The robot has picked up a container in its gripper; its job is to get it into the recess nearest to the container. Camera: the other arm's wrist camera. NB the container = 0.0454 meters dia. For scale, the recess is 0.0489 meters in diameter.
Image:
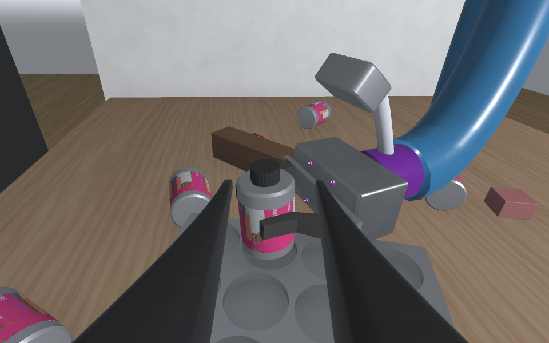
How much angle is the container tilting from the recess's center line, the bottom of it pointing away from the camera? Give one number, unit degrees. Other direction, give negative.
-0.9
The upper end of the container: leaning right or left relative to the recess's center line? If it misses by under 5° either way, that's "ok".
ok
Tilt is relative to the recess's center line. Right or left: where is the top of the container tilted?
left
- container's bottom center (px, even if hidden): [268, 242]
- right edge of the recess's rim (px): [297, 249]
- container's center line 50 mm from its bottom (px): [266, 194]
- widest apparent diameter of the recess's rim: 54 px
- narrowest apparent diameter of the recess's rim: 40 px
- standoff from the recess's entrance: 8.2 mm
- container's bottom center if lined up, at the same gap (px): [270, 241]
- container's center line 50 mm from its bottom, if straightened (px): [270, 195]
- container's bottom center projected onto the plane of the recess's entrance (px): [267, 249]
